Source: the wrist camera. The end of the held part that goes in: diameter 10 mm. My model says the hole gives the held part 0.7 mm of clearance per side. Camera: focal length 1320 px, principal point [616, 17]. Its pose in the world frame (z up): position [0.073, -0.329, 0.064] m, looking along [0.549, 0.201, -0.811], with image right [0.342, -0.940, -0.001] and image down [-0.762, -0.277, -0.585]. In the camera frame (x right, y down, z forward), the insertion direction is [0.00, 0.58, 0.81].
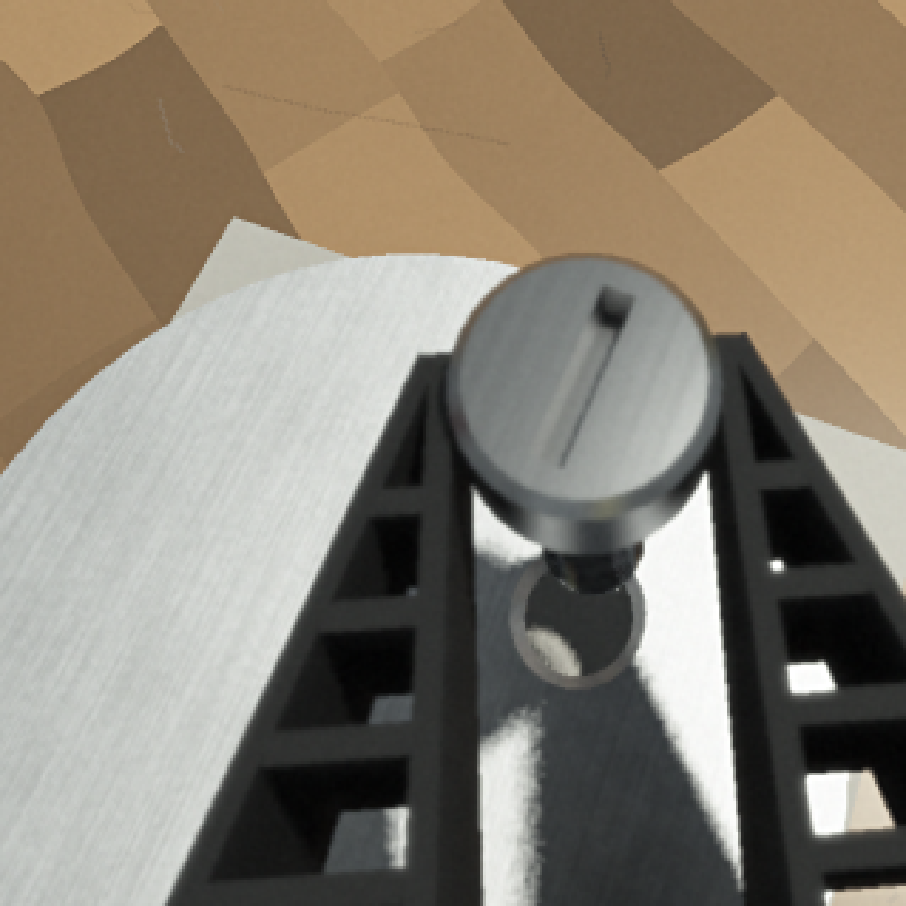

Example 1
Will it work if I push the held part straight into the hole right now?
Not yet. Move the held part 0.2 cm left and 0.3 cm down in the image. Then slide it straight in.
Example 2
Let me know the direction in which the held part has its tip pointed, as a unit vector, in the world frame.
[0.00, 0.00, -1.00]
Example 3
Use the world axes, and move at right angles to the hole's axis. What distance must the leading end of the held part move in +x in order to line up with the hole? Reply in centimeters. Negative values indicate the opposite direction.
-0.4
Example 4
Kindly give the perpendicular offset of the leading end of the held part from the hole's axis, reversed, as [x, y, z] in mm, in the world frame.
[-3.6, 0.6, 0.0]
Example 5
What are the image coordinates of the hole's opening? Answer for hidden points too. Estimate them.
[578, 613]
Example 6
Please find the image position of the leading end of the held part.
[593, 542]
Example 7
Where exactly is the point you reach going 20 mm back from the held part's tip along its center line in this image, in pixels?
[590, 479]
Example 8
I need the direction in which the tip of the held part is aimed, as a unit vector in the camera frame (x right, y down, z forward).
[0.00, 0.58, 0.81]
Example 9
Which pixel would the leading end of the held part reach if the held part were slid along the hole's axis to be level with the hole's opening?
[595, 581]
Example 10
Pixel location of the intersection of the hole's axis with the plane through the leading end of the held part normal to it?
[574, 577]
